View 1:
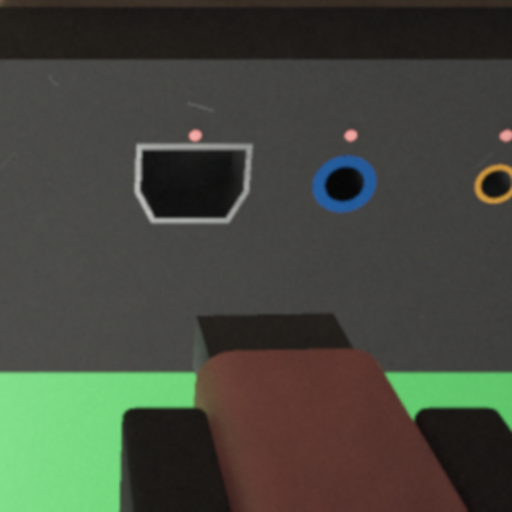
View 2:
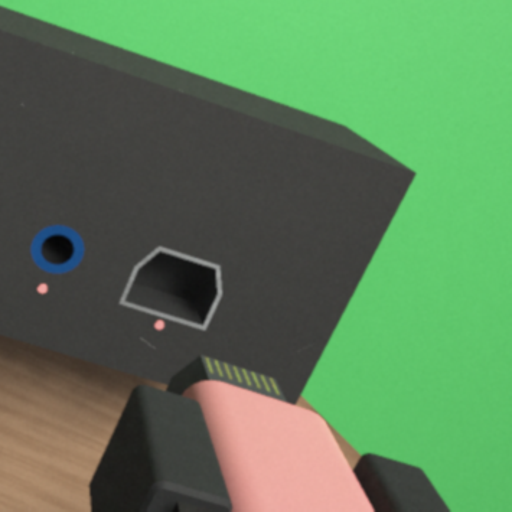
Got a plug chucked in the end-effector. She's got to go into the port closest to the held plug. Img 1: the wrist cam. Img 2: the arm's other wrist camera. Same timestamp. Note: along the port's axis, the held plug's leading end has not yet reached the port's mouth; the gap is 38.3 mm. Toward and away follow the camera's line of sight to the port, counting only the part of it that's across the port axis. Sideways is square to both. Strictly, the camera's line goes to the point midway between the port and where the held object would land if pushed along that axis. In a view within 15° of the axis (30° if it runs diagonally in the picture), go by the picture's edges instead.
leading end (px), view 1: (260, 355)
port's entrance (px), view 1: (192, 184)
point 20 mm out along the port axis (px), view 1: (215, 250)
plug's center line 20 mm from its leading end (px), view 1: (315, 491)
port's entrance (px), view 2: (175, 286)
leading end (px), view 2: (221, 399)
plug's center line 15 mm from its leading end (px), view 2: (249, 479)
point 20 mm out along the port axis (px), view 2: (198, 346)
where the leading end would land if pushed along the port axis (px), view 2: (171, 270)
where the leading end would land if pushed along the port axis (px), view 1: (204, 200)
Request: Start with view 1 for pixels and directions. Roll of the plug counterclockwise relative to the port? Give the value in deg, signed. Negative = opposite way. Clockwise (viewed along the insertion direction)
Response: 0
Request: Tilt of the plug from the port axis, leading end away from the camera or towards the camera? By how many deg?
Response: towards, 1°
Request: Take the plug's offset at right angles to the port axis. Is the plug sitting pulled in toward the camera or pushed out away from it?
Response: Pushed out away from the camera, 3.9 mm.
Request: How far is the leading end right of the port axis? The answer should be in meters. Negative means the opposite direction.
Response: 0.0010
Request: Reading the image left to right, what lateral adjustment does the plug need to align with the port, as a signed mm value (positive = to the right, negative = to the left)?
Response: -1.0 mm
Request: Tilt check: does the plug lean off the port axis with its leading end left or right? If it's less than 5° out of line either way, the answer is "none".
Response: none
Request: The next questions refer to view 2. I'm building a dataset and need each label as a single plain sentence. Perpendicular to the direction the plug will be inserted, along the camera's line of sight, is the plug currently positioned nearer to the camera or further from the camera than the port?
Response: It is positioned nearer to the camera.
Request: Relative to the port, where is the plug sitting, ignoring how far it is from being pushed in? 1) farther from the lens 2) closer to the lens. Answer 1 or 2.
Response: 2
